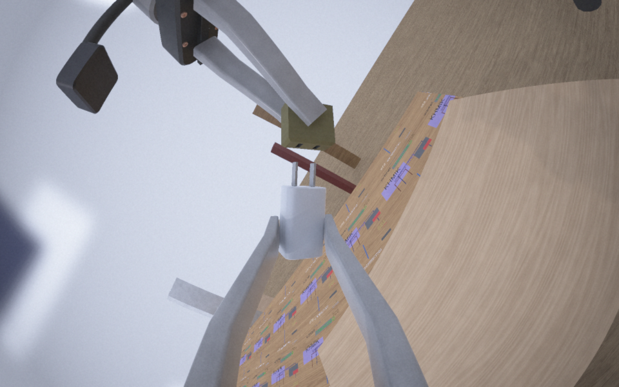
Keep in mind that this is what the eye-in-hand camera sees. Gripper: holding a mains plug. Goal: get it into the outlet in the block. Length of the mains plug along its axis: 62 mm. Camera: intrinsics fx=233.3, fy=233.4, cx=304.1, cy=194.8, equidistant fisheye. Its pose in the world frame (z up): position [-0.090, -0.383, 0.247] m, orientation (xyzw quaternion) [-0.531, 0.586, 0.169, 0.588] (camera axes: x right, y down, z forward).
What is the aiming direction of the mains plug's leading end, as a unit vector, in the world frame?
[0.79, -0.46, 0.41]
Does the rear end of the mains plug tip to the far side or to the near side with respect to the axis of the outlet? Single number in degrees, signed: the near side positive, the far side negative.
-11
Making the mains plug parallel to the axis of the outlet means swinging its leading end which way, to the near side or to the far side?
Far side
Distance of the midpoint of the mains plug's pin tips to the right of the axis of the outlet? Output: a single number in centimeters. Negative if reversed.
-0.3
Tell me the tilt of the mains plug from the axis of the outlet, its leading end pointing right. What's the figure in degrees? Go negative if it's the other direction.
+4
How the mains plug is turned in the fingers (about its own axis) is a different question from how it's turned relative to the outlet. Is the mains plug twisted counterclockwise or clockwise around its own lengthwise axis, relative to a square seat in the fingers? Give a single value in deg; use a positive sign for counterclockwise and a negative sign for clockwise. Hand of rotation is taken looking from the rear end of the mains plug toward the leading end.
-22
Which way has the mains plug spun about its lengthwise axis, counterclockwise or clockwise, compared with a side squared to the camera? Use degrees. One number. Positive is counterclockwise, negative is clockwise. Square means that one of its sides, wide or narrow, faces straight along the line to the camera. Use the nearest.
-23
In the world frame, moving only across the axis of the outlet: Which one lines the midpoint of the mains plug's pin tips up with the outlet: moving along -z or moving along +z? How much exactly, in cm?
0.3 cm -z
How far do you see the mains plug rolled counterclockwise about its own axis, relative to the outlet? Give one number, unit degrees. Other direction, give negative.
-1
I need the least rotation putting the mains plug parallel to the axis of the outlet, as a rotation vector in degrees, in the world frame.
[-5, 1, 11]
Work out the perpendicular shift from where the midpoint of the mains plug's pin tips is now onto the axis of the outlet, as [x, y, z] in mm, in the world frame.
[2.0, 1.4, -3.3]
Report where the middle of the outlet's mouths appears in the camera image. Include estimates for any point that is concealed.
(307, 146)
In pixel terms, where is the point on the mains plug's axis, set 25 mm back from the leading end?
(302, 200)
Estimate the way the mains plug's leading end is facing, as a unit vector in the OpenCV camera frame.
[0.04, -1.00, -0.08]
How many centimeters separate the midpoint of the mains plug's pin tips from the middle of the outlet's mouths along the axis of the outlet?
1.2 cm
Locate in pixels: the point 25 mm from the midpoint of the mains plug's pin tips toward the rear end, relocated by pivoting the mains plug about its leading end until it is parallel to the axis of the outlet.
(305, 200)
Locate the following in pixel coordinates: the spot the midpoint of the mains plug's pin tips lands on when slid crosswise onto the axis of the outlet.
(308, 163)
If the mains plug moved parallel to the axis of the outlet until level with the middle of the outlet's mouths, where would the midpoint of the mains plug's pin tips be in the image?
(303, 145)
